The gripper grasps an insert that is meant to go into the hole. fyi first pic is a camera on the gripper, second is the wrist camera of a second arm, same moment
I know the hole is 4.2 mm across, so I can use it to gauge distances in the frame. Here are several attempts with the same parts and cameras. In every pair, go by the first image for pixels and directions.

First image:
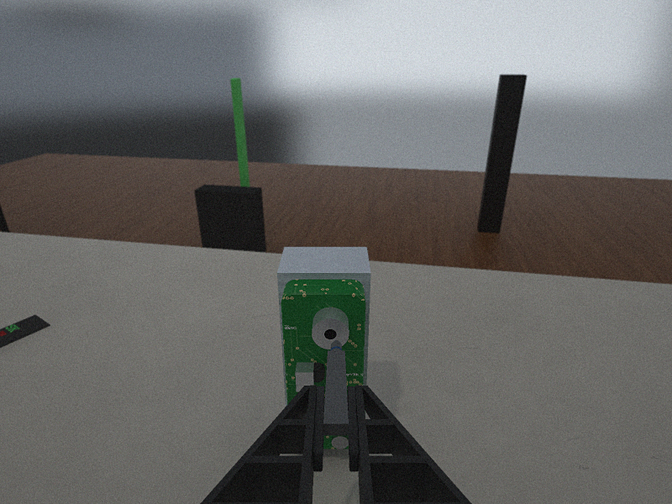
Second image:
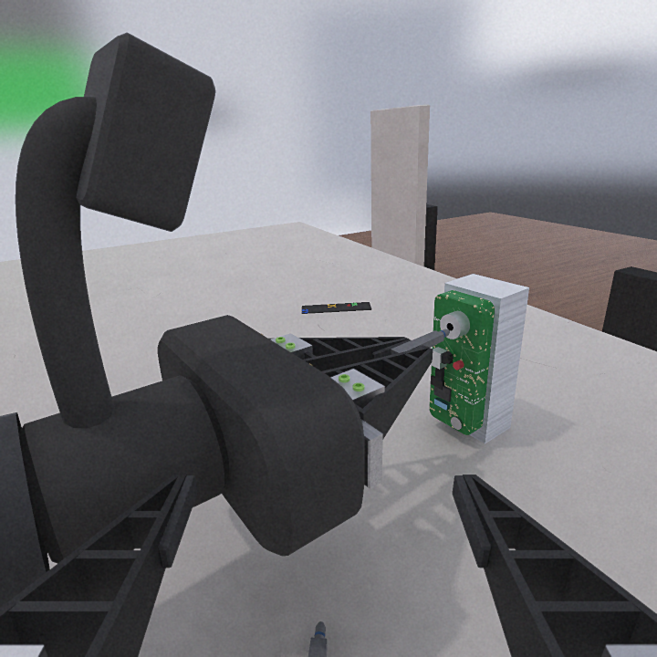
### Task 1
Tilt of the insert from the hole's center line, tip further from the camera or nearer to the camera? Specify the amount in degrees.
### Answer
2° nearer

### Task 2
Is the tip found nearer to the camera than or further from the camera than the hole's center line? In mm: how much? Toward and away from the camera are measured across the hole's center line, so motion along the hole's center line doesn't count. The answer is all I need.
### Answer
0.7 mm further
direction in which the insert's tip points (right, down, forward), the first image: [0.00, -0.45, 0.89]

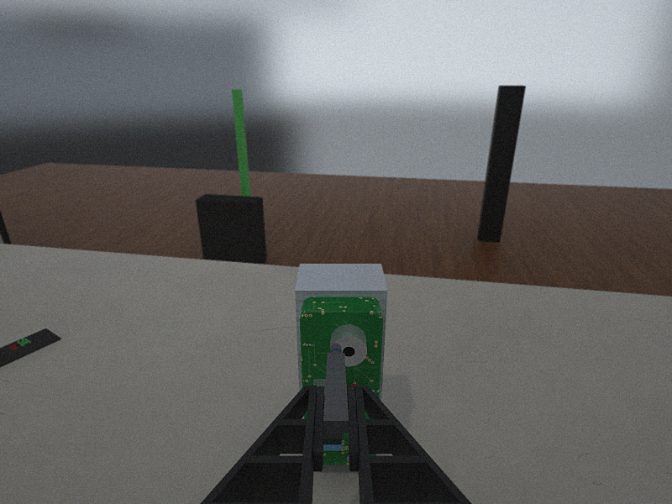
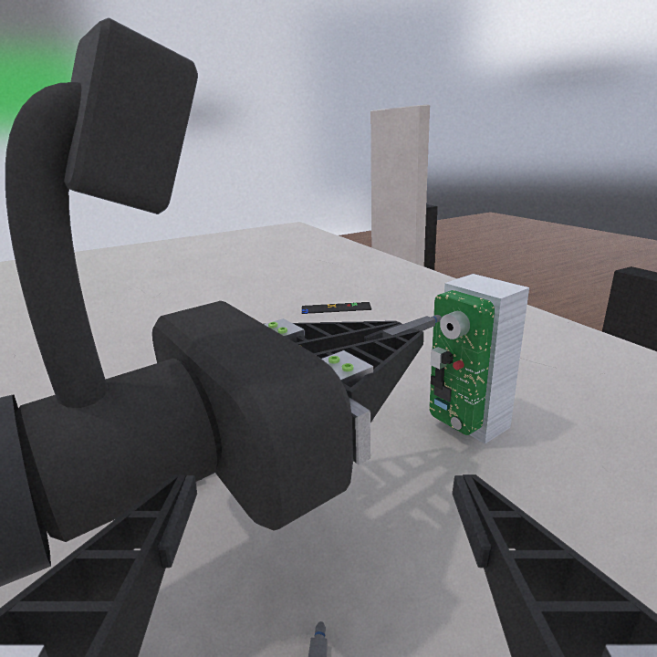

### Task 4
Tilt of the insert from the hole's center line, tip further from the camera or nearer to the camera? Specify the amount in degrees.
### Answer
0°

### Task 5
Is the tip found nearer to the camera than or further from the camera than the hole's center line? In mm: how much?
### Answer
4.6 mm nearer
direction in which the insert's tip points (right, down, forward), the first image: [0.00, -0.40, 0.92]

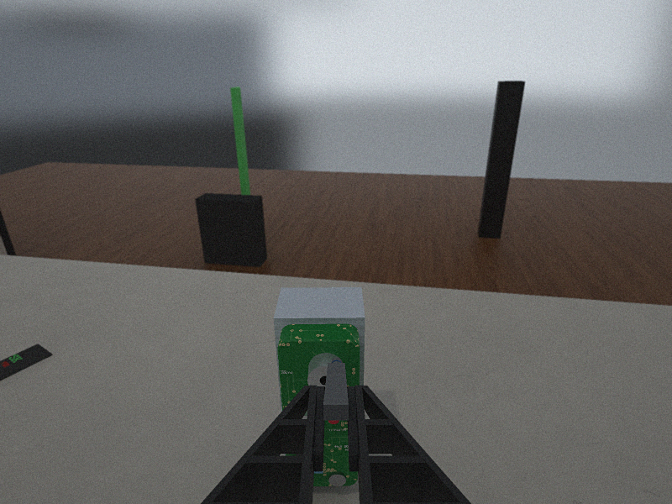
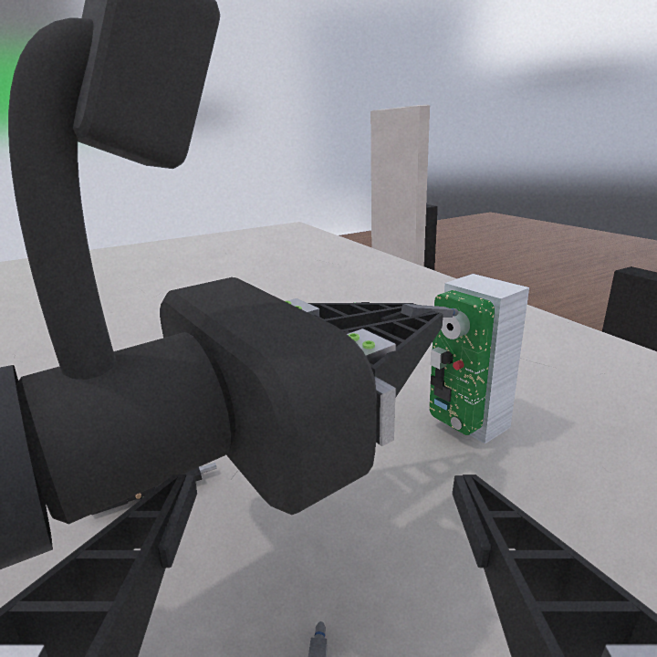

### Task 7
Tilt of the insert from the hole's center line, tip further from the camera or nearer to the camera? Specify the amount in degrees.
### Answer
17° further

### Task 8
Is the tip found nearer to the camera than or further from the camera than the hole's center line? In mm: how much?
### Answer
9.0 mm nearer
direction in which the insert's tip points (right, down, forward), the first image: [0.01, -0.13, 0.99]

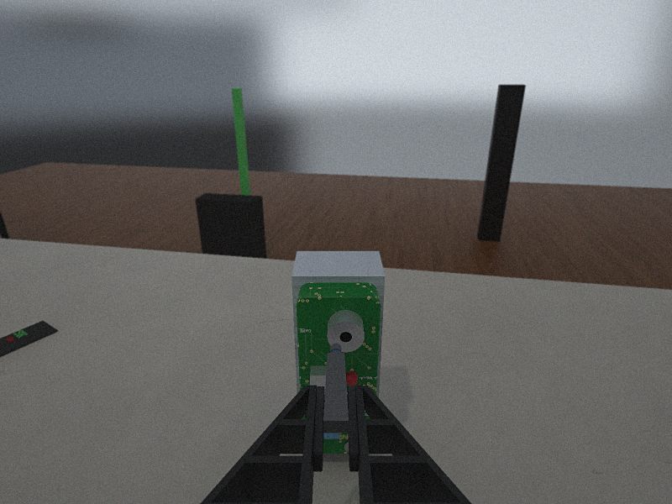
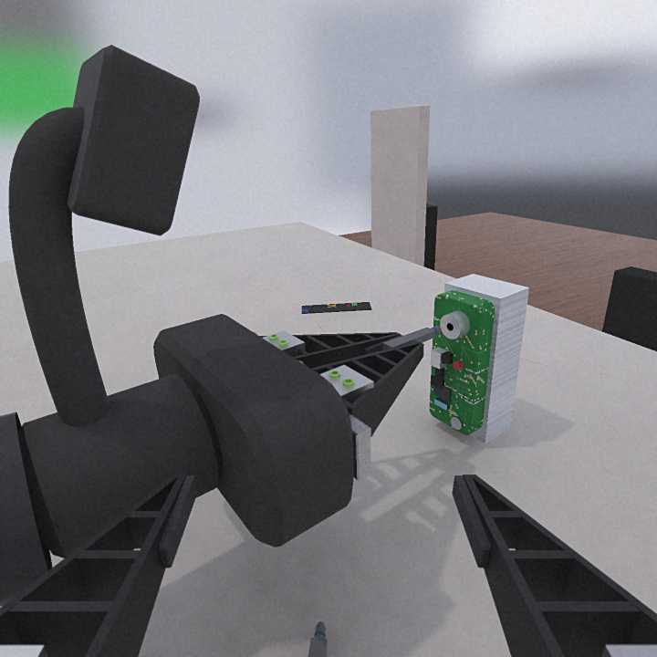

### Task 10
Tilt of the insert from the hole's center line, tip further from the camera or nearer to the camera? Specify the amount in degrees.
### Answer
0°

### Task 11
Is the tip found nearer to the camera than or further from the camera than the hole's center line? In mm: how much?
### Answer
0.9 mm further
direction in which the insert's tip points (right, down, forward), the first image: [0.00, -0.40, 0.92]

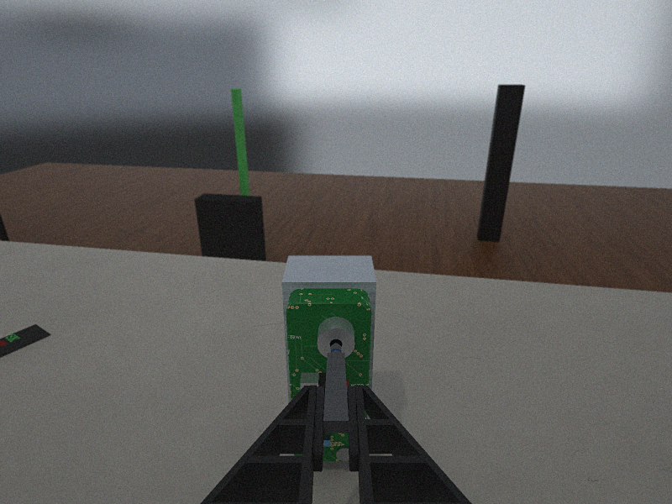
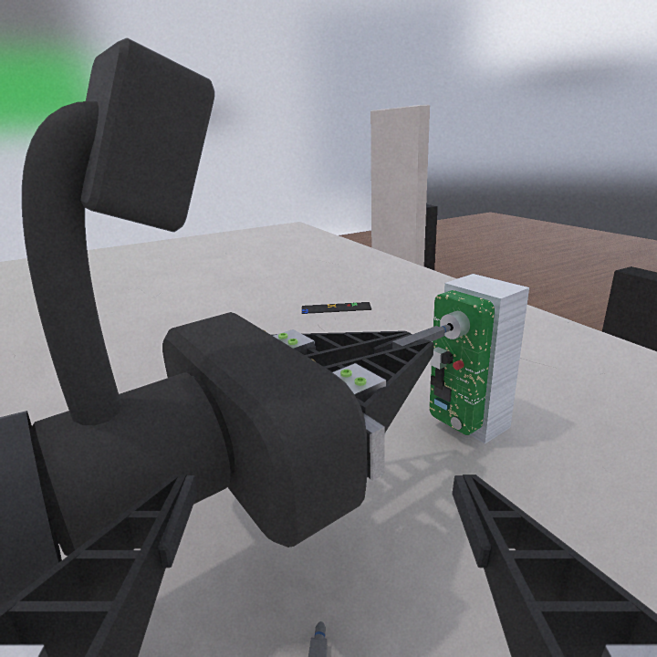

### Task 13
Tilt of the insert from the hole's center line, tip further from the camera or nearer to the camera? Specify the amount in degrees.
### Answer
0°

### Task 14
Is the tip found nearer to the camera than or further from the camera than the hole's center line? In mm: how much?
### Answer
0.0 mm
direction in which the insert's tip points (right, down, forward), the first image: [0.00, -0.40, 0.92]
